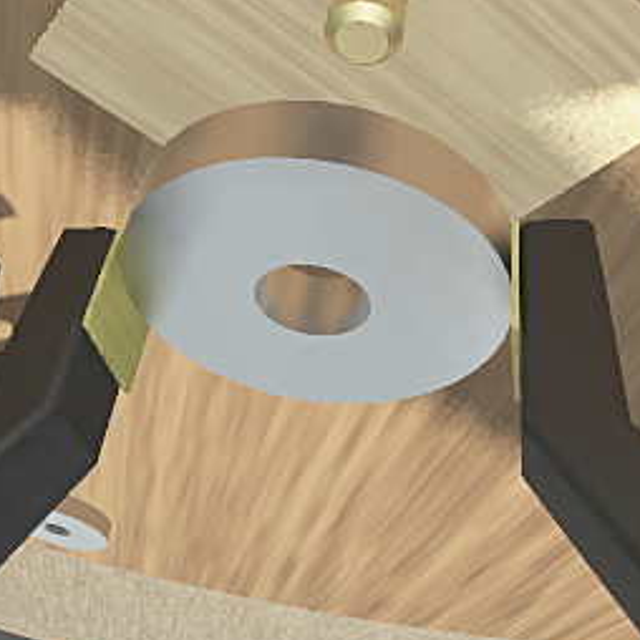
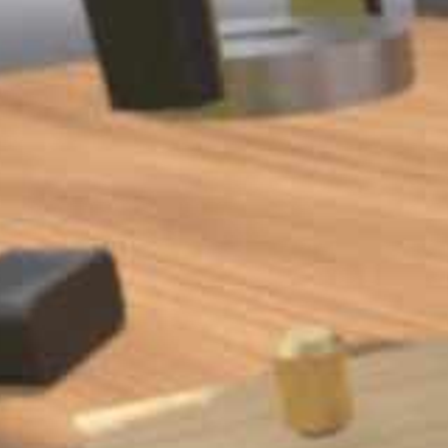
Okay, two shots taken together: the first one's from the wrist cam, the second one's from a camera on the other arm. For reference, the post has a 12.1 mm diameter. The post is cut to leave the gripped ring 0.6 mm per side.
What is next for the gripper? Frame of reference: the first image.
It's lined up and straight, so push it straight on.
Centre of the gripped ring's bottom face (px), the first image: [322, 243]
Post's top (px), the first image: [361, 42]
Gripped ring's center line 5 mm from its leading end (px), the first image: [316, 276]
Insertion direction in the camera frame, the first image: [0.04, -0.71, 0.70]
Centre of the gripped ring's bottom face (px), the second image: [270, 92]
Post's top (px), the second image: [307, 334]
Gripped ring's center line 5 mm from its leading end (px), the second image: [265, 59]
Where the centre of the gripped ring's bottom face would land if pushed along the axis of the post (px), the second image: [305, 334]
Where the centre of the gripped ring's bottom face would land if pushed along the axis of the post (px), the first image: [361, 39]
